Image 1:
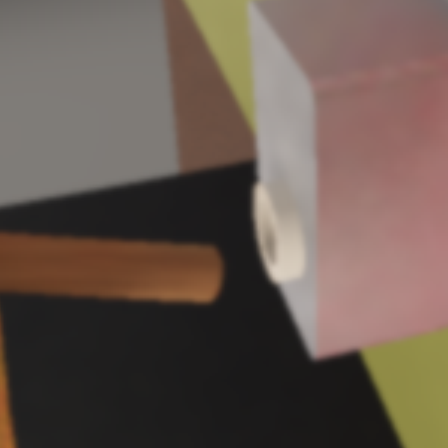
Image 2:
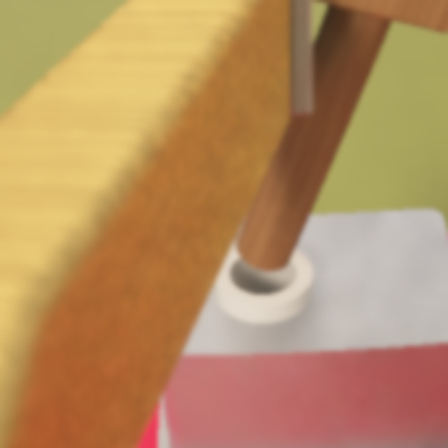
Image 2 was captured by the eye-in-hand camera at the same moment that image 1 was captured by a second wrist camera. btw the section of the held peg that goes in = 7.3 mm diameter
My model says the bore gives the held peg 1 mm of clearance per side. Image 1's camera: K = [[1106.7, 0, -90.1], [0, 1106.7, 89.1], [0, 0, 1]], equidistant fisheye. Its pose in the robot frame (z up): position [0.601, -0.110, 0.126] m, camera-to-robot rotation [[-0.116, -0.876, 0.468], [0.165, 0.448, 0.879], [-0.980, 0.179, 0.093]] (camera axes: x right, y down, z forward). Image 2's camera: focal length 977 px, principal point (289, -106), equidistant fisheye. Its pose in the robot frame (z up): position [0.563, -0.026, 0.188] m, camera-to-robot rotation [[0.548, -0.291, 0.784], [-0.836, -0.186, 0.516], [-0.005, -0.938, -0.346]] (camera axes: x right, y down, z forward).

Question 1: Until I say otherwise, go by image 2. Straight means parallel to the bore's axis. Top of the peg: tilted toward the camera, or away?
Toward
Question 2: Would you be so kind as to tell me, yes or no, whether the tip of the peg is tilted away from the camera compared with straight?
Yes
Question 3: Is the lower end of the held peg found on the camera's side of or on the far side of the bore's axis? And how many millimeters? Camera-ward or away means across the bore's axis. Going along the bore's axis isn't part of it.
6.5 mm to the camera's side
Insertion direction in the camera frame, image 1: [0.98, -0.18, -0.09]
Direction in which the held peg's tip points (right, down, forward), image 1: [0.99, 0.09, 0.07]
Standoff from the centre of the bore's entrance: 9.2 mm
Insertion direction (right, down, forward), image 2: [0.00, 0.94, 0.35]
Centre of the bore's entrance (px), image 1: (267, 232)
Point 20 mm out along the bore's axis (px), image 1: (125, 260)
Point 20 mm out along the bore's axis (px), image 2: (260, 157)
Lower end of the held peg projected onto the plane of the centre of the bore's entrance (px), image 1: (280, 260)
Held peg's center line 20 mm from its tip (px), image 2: (311, 134)
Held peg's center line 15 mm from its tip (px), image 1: (104, 268)
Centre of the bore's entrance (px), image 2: (263, 272)
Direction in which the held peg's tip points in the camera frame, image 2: [-0.30, 0.89, 0.34]
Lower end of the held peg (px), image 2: (261, 254)
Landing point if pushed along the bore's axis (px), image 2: (263, 304)
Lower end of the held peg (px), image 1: (214, 274)
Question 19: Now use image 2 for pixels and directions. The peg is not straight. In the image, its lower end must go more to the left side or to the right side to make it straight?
right
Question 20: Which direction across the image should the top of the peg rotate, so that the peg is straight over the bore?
Left
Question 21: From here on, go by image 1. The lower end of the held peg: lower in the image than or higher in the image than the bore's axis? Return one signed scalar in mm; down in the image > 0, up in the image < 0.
4.0
